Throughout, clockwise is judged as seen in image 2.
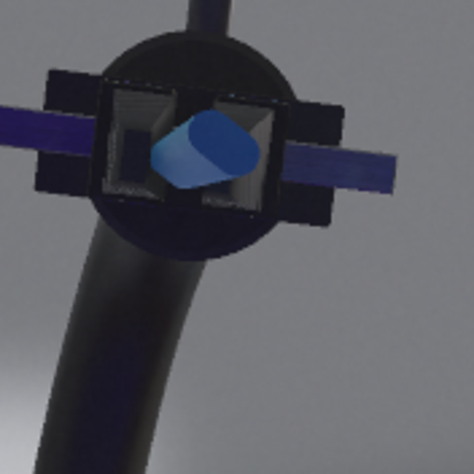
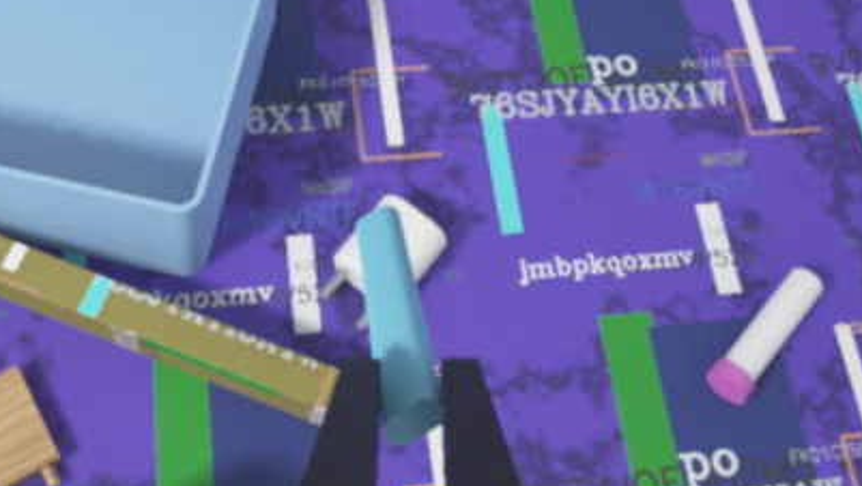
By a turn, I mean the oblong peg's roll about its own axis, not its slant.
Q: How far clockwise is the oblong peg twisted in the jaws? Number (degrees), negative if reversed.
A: -31

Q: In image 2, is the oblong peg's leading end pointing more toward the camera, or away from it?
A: Away

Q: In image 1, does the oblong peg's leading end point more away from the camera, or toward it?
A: Toward

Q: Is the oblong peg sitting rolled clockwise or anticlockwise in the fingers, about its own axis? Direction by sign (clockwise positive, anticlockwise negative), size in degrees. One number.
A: -31
